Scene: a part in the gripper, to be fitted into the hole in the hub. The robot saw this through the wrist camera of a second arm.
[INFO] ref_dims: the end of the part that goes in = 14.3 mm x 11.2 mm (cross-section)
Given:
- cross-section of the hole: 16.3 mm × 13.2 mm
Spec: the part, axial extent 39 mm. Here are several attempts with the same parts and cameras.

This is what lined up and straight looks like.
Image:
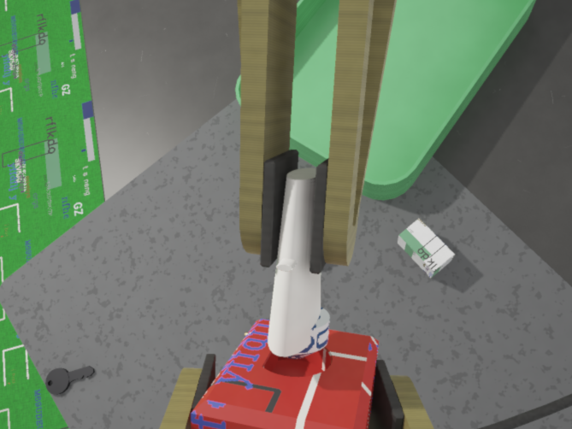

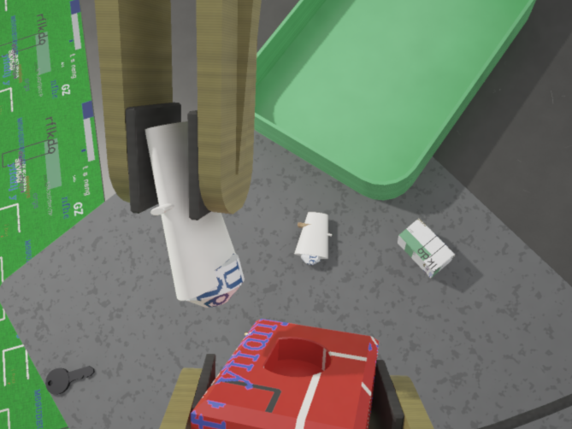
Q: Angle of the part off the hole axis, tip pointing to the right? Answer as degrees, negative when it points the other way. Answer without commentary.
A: 15.7
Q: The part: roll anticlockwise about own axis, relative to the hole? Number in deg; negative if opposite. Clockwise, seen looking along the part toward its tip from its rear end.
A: 0.0
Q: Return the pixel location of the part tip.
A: (216, 301)
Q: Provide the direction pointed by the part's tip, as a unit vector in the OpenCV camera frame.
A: [0.23, 0.95, 0.19]
